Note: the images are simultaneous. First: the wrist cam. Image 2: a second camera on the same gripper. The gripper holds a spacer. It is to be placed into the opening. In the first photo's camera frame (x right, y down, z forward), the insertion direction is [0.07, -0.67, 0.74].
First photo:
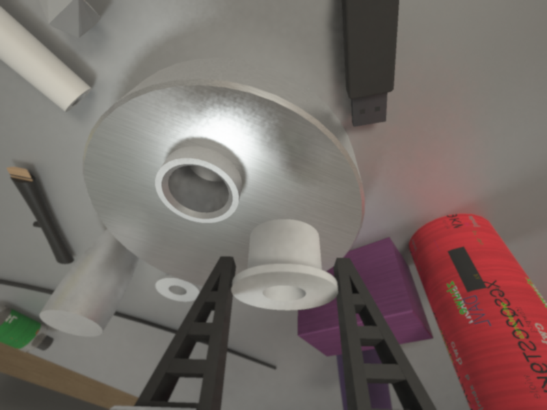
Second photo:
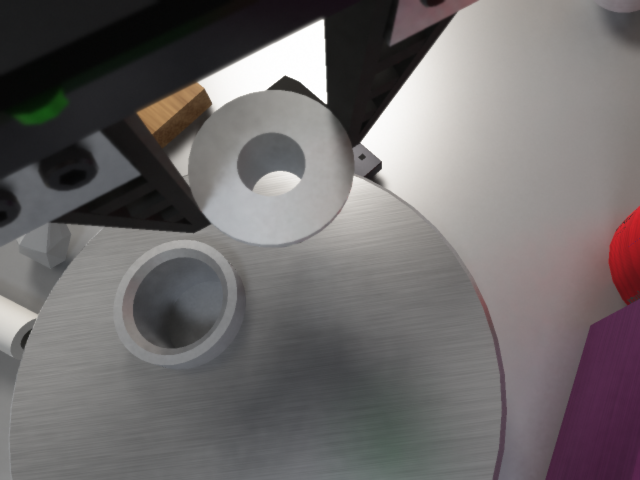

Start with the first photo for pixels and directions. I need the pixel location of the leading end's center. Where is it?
[284, 238]
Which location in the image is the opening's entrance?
[197, 193]
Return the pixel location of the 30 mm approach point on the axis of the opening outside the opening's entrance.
[168, 260]
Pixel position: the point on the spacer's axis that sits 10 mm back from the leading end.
[284, 268]
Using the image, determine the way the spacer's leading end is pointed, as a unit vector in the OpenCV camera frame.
[0.03, -0.79, 0.61]
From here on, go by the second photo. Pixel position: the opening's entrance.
[174, 299]
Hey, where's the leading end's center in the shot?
[279, 197]
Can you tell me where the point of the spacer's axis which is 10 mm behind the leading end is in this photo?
[275, 179]
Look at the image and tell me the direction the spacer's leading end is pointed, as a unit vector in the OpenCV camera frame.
[0.00, 0.25, 0.97]
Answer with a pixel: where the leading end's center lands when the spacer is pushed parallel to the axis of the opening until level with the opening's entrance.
[295, 233]
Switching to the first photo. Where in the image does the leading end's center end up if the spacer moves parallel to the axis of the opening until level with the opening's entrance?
[286, 198]
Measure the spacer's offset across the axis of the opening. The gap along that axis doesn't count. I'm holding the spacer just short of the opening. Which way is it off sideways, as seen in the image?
Right.
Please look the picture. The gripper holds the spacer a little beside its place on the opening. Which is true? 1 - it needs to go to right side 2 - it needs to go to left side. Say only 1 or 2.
2
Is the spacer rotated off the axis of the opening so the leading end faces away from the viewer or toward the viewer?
Toward
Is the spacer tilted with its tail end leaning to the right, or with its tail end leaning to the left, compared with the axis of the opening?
Right
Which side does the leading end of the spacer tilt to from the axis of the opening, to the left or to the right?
Left
